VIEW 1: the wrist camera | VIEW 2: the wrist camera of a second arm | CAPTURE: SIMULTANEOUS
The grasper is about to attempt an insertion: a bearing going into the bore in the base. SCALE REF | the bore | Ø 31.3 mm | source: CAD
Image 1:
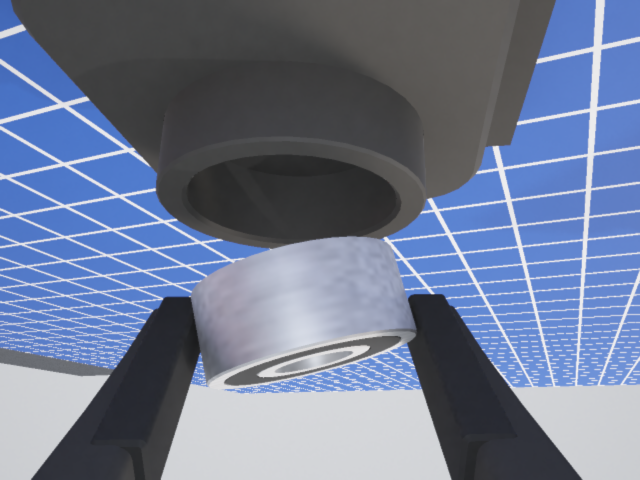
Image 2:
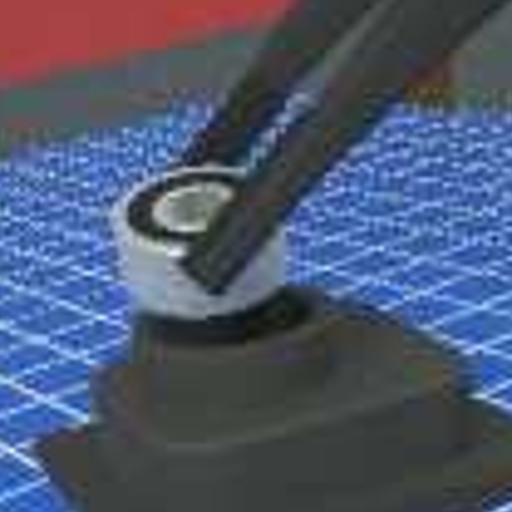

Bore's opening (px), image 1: (292, 207)
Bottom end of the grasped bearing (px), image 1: (293, 277)
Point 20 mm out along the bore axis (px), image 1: (287, 339)
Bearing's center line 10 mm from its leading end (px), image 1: (309, 341)
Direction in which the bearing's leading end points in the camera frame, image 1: [-0.24, -0.92, 0.31]
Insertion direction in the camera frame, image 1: [0.02, -0.94, 0.34]
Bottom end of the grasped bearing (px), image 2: (205, 270)
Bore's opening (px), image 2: (232, 316)
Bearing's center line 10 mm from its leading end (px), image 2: (199, 221)
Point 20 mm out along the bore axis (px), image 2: (218, 211)
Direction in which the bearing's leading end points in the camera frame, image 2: [0.08, 0.71, 0.70]
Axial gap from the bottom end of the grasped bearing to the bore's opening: 9.8 mm
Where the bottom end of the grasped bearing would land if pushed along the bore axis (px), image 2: (212, 321)
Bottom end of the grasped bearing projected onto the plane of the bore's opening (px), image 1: (295, 217)

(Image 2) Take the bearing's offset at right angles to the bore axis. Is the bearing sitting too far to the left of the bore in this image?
Yes

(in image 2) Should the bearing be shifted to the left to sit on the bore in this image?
No

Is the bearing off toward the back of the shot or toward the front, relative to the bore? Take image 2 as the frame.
Toward the front

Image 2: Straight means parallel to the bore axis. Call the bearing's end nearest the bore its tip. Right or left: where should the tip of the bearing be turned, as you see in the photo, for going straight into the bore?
right

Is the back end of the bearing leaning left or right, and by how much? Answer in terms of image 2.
Right, 2°

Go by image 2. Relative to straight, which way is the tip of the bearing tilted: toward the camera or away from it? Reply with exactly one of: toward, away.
away

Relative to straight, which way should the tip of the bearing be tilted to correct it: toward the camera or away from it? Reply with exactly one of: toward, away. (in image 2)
toward

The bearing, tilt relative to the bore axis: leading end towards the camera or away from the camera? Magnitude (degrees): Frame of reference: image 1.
0 degrees
